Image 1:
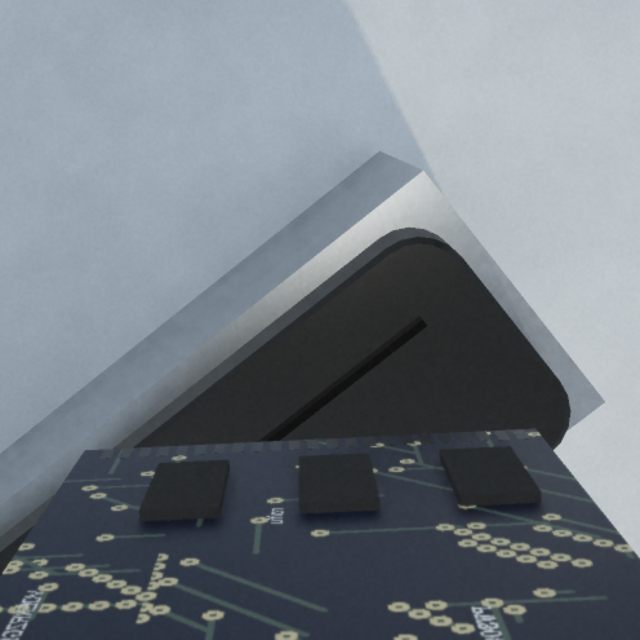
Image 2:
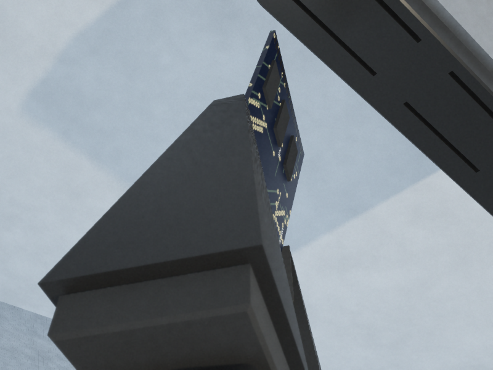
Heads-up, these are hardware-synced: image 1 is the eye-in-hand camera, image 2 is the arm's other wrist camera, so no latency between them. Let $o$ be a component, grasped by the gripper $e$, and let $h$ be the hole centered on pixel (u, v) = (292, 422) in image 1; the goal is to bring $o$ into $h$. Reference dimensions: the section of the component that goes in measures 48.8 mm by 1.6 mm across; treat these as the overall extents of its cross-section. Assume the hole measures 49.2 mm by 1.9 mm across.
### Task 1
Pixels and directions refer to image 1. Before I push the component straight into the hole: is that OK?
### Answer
Not yet. Roll the component 36° anticlockwise, as seen from its tail end. Move the component 2.5 mm to the left and 9.4 mm toward the bottom of the picture. Then push it straight in.
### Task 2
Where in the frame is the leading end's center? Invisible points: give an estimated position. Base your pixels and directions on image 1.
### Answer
(309, 446)
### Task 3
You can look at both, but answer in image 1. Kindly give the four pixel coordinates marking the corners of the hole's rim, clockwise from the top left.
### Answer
(161, 516), (418, 316), (426, 326), (169, 526)
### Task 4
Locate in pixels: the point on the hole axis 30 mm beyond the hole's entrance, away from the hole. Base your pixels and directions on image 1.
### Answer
(288, 487)
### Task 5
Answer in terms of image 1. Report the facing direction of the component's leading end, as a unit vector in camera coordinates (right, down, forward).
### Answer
[0.02, -0.10, 0.99]
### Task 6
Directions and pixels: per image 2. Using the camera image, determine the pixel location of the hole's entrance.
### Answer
(332, 34)
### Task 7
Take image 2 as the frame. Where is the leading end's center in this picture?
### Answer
(288, 97)
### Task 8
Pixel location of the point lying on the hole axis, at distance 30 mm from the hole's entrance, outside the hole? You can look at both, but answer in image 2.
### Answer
(323, 77)
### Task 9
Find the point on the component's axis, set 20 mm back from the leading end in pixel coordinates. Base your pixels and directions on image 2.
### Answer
(277, 135)
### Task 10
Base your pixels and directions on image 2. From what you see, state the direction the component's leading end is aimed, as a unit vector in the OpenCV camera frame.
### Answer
[0.22, -0.68, 0.70]
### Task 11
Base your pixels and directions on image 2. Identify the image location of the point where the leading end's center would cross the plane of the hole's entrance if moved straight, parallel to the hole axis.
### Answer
(307, 30)
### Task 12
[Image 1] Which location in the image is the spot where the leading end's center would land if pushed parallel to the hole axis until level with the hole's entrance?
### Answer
(309, 360)
